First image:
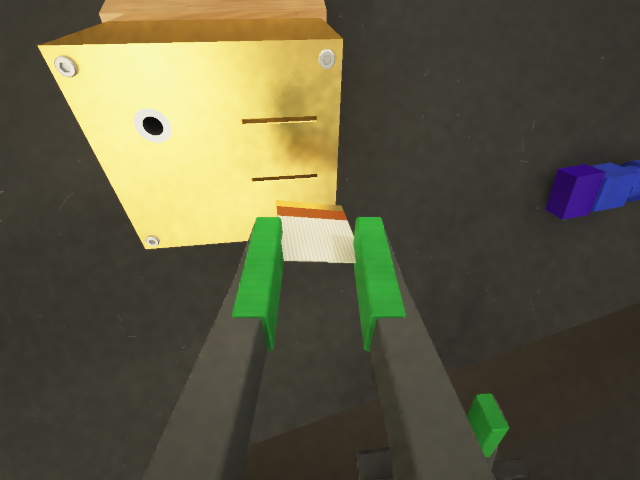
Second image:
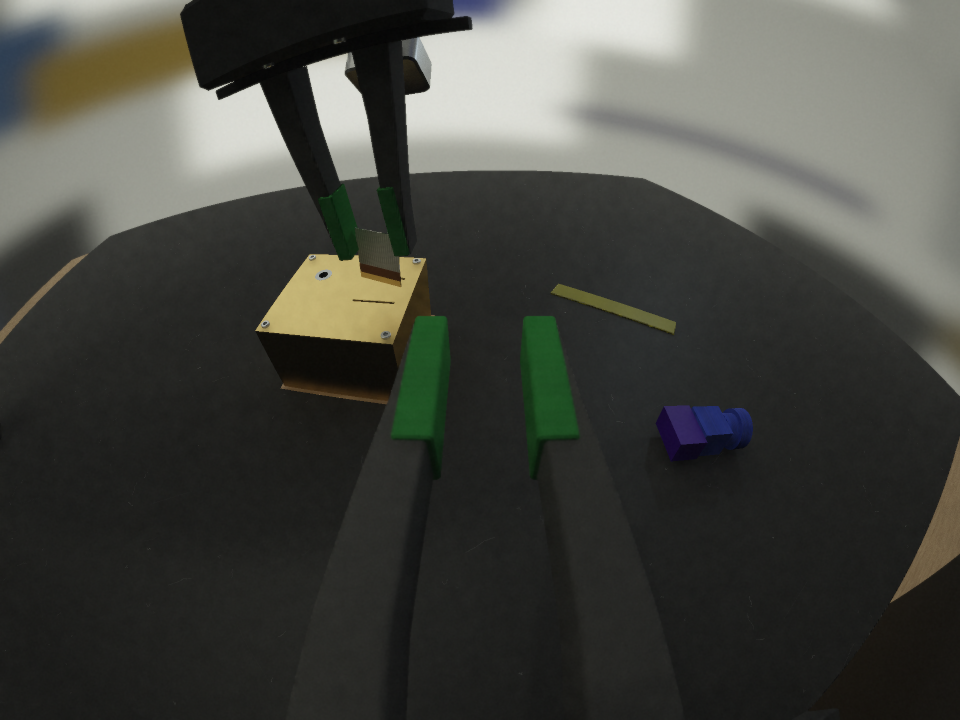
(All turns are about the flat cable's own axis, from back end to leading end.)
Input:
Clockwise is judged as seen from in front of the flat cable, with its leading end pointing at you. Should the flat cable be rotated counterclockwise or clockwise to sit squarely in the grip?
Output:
clockwise

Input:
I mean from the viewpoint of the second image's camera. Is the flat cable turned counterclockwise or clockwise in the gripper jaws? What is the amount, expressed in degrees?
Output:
clockwise, 13°

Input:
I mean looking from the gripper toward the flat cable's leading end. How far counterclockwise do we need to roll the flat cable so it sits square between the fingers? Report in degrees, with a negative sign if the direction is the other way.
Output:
13
